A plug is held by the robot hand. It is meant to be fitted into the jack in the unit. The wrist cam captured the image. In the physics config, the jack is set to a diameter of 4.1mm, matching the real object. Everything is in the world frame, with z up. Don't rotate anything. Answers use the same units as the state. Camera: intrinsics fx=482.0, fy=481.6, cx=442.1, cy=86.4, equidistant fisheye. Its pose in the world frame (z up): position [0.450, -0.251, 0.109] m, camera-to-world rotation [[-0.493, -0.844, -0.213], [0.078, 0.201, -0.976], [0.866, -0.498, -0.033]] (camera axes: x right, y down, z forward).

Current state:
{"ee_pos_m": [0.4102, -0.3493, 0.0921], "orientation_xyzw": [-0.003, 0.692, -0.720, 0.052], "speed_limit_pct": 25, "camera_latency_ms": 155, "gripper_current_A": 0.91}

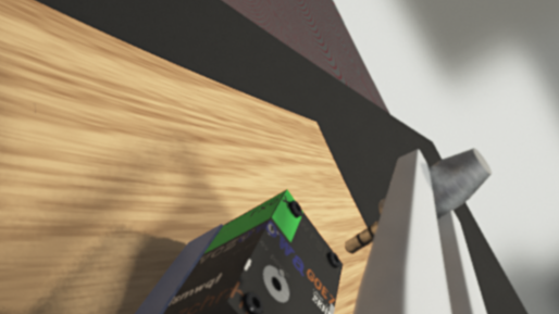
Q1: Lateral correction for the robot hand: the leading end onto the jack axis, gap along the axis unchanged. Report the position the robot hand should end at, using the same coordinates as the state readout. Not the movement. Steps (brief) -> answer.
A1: Now at [0.4102, -0.3493, 0.0921]
Move by [0.0002, 0.0005, 0.0000]
x: 0.4102 + 0.0002 = 0.4104
y: -0.3493 + 0.0005 = -0.3488
z: 0.0921 + 0.0000 = 0.0921
=> [0.4104, -0.3488, 0.0921]

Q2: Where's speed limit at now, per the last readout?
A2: 25%
